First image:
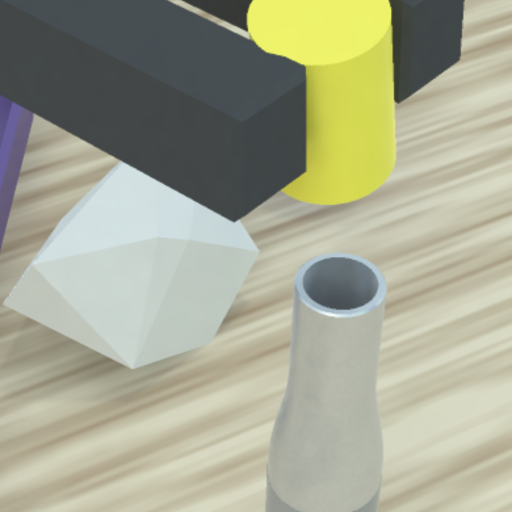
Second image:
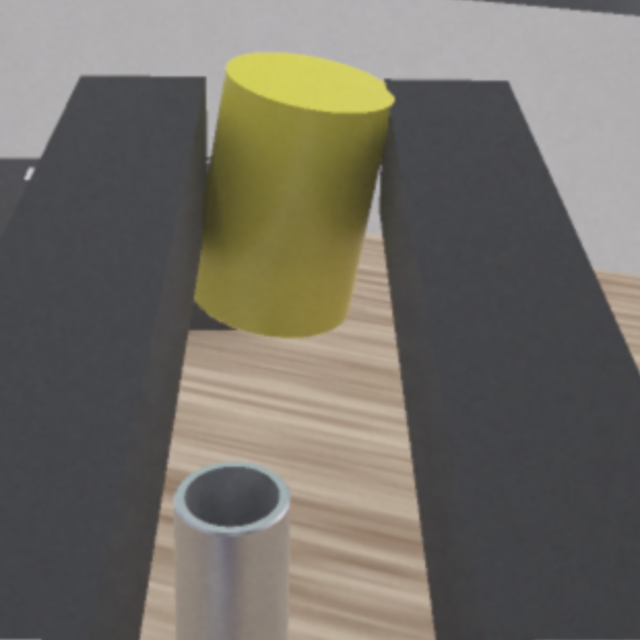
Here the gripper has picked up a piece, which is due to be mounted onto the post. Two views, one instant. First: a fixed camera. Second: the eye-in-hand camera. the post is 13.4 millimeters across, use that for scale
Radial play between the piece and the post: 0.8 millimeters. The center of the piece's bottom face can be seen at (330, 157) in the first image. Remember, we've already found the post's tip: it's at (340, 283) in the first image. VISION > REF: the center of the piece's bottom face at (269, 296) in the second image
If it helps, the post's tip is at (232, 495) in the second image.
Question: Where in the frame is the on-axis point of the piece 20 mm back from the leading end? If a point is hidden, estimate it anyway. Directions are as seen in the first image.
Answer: (321, 45)
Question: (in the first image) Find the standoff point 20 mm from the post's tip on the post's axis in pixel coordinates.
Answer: (349, 177)
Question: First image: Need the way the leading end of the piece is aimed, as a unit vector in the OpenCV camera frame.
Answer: [0.04, 0.64, 0.77]
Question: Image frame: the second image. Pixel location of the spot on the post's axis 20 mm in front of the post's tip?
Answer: (232, 339)
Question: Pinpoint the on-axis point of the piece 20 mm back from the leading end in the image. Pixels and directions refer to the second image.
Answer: (302, 125)
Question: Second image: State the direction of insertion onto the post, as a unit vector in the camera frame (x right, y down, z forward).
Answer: [-0.02, 0.96, 0.29]
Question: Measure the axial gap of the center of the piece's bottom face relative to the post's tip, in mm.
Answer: 25.6 mm
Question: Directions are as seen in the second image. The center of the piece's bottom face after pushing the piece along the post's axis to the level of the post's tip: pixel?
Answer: (267, 498)
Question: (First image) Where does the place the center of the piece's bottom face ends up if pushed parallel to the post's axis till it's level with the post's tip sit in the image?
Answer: (319, 295)
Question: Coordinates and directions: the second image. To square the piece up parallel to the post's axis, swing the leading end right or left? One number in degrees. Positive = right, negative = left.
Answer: 9
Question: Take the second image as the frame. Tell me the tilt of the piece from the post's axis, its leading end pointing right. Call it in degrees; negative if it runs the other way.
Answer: -9
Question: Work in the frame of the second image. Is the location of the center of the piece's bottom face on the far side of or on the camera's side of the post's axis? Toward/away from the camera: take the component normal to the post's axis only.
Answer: Camera's side
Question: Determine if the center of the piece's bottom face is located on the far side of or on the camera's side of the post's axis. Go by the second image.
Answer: Camera's side
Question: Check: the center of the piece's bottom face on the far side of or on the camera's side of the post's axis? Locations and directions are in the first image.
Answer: Camera's side
